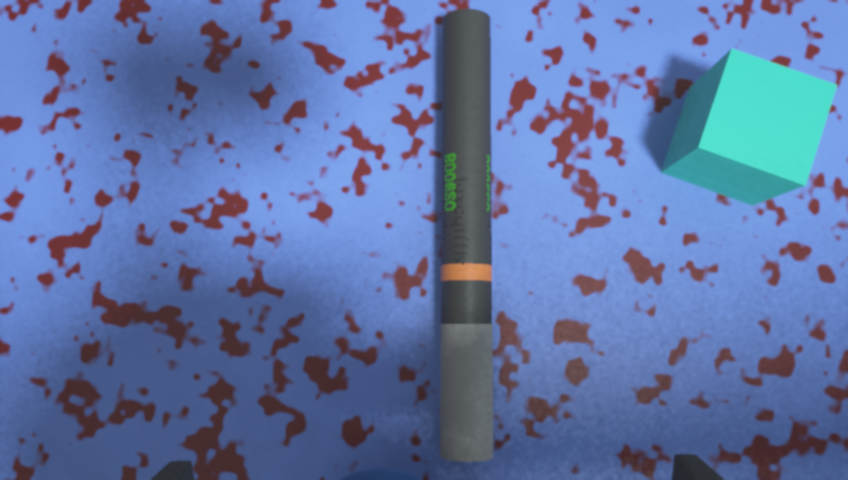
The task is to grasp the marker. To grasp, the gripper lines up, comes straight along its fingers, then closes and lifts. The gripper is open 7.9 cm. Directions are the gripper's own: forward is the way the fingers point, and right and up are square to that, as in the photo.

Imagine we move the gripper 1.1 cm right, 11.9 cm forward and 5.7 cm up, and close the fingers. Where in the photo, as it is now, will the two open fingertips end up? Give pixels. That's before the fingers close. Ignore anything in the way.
[335, 75] and [591, 70]

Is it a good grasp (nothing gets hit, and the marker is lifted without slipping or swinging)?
No

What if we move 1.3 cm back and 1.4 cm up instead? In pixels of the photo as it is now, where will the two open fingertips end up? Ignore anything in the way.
[151, 451] and [713, 444]

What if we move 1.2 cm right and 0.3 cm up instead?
[264, 458] and [748, 452]

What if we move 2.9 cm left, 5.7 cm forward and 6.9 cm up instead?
[108, 40] and [473, 33]

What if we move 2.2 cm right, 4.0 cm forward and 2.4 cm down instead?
[355, 453] and [696, 449]

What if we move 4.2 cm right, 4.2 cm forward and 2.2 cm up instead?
[439, 261] and [809, 255]
